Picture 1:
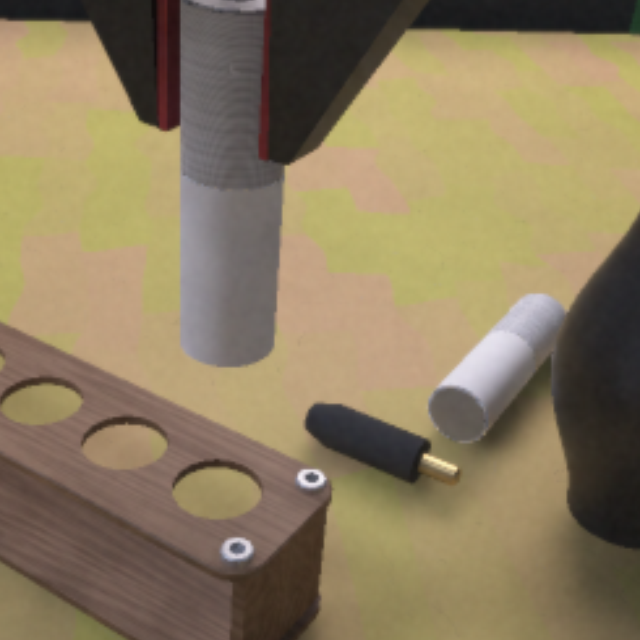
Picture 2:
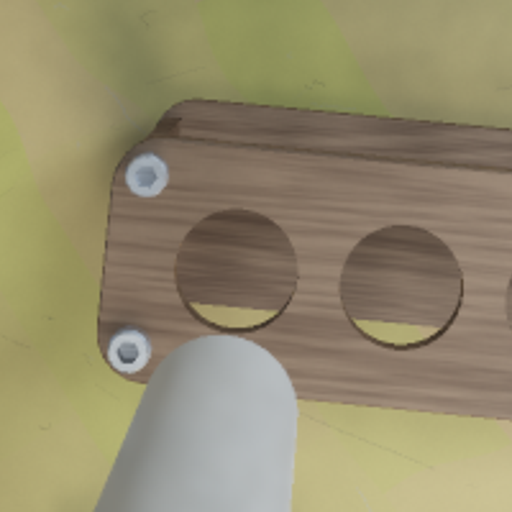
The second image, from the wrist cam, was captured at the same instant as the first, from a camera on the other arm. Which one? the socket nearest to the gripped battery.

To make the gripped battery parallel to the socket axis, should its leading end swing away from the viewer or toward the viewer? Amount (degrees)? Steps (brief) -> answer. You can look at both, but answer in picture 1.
If it were straight, the gripped battery would be seen about 58° from end-on
It's seen about 58° from end-on
Its back end leans 58 - 58 = 0°
Answer: 0 degrees
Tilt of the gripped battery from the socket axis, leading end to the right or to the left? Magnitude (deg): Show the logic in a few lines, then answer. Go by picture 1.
Leading end at (227, 342)
50 mm back along its center line: (234, 88)
If it were straight, that would be at (234, 88)
The difference has a component of 0.0 px to the right
At about 6.0 px/mm, that's 0.0 / 6.0 = 0.0 mm
Its back end leans asin(0.0 / 50) = 0° that way
Answer: 0 degrees
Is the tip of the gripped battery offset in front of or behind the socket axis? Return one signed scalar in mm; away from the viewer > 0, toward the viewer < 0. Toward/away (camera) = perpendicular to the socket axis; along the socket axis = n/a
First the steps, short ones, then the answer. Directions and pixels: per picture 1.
Picture 1: leading end at (227, 342), socket at (217, 488)
Picture 2: leading end at (219, 412), socket at (236, 271)
Let g be the gap along the axis, d the offset away from picture 1's camera, and s the offset to the right in picture 1
s ≈ 1.1 mm
In picture 1 it looks 27.9 mm out along the axis: 0.76 g + 0.65 d = 27.9
In picture 2 it looks 2.9 mm across the axis (right is positive): 0.73 d - 0.68 s = 2.9
Solving: g = 32.4 mm, d = 5.0 mm
Answer: 5.0
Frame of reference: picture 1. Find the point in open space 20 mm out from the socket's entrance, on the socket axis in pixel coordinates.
(219, 409)
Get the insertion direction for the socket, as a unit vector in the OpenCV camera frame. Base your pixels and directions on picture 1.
[-0.06, 0.84, 0.54]
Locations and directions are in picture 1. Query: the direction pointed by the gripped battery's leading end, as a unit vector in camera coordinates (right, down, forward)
[-0.06, 0.84, 0.54]
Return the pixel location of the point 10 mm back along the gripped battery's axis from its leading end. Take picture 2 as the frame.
(208, 460)
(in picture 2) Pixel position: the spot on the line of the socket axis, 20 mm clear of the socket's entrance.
(219, 326)
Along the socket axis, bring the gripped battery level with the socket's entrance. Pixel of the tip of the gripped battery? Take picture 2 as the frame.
(246, 304)
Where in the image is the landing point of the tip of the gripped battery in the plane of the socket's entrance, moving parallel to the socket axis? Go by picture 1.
(223, 472)
